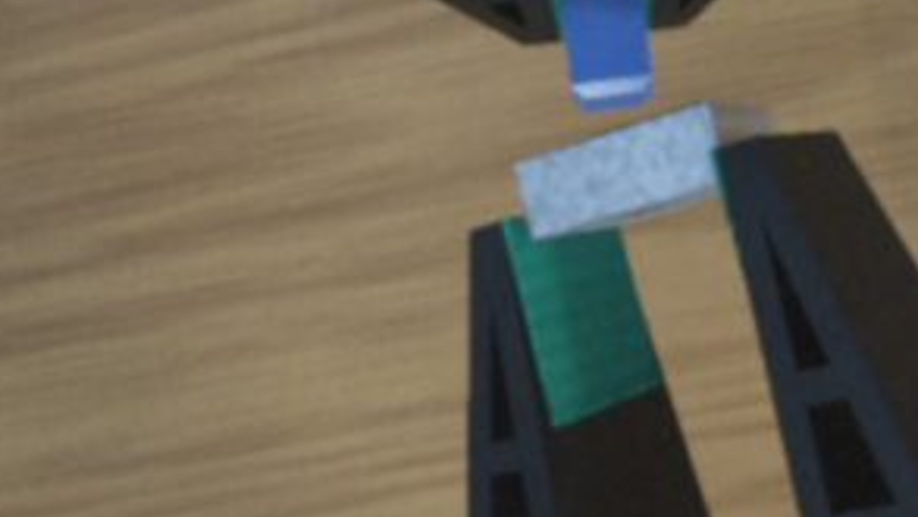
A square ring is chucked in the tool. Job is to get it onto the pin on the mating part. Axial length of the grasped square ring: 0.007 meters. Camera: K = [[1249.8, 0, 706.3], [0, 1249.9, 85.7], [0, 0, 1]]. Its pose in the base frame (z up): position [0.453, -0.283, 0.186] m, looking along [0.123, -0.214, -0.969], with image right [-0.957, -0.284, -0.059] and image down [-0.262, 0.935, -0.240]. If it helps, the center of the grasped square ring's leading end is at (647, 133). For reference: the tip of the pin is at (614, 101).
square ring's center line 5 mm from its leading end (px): (661, 186)
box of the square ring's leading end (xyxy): [508, 98, 772, 164]
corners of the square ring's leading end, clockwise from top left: (508, 164), (705, 98), (772, 106), (600, 161)
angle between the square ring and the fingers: 0 degrees
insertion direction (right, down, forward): [-0.14, -0.96, 0.26]
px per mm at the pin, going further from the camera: 2.7
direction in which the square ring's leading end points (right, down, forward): [-0.27, -0.95, 0.14]
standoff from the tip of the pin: 4.3 mm
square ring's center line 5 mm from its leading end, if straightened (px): (654, 186)
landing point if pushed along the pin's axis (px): (641, 88)

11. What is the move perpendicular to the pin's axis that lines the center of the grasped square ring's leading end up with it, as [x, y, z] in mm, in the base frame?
[2.7, 1.3, -3.3]

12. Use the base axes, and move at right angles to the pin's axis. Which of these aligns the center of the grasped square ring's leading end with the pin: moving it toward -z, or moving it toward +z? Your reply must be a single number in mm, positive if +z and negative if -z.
-3.3

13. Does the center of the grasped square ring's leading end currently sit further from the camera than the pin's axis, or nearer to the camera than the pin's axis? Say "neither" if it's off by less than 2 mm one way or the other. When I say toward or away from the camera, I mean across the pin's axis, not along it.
nearer

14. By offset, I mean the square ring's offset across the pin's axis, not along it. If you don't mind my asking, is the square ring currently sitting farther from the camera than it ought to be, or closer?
closer

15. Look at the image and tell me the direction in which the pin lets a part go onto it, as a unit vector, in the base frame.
[0.42, -0.91, -0.01]

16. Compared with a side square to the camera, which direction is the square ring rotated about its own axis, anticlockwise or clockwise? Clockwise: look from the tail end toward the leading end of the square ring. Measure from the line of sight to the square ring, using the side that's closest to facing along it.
anticlockwise

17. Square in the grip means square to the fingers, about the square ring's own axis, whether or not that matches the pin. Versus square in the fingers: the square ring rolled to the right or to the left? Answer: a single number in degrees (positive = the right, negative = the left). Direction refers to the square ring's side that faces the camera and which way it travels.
8

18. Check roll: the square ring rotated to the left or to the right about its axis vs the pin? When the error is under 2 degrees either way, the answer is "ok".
left

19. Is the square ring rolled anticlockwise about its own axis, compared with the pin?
yes

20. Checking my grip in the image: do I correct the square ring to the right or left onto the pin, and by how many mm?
Left, 2.7 mm

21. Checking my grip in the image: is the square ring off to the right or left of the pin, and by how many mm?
Right, 2.7 mm

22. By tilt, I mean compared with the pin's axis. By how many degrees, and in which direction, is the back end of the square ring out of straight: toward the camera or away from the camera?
6°, away from the camera

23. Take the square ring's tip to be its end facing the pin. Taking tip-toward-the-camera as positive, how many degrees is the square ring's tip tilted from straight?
6 degrees
